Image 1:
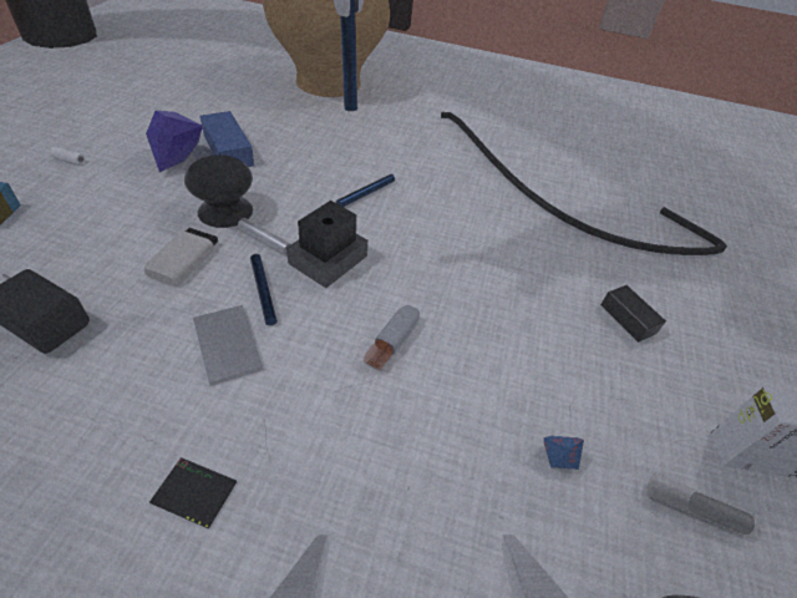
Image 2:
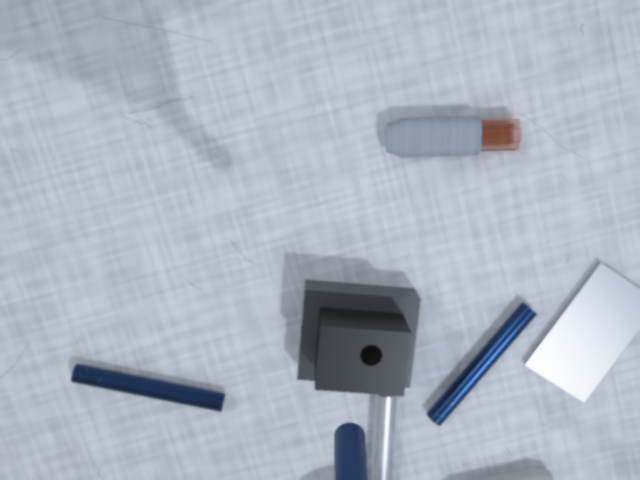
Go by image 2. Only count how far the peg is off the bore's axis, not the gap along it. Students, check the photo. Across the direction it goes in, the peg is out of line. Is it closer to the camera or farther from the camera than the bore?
Closer
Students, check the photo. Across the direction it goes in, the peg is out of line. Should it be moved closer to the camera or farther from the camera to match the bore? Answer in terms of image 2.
Farther
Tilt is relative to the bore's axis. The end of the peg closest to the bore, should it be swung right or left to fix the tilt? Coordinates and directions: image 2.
It should be swung left.
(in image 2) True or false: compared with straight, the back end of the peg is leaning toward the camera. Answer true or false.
false
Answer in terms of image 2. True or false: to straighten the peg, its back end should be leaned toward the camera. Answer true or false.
true
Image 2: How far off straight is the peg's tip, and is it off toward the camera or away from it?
5°, toward the camera
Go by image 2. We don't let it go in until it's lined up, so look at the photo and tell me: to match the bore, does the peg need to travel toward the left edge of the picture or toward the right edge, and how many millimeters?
Toward the right edge, 10.3 mm
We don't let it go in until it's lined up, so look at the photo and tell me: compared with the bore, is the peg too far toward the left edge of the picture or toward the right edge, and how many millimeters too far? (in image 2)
Toward the left edge, 10.3 mm
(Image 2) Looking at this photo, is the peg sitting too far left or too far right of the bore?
It's sitting too far left.
